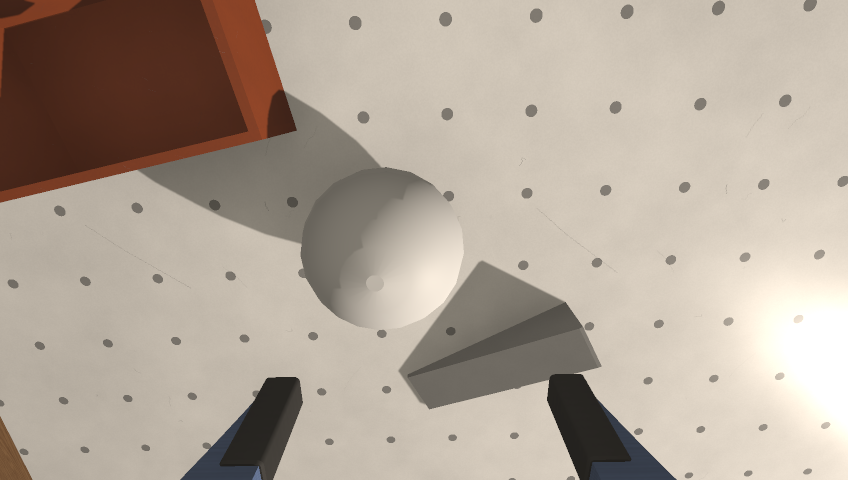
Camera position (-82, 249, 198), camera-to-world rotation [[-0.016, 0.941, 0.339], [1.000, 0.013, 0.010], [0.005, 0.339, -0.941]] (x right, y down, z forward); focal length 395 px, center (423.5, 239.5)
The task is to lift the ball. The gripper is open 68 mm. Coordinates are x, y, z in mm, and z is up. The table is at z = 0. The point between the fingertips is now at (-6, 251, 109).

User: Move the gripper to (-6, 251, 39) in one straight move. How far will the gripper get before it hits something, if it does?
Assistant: About 46 mm

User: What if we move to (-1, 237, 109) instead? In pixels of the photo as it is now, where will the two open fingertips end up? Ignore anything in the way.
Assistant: (253, 406) and (495, 403)

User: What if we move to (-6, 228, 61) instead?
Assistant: (277, 304) and (452, 302)
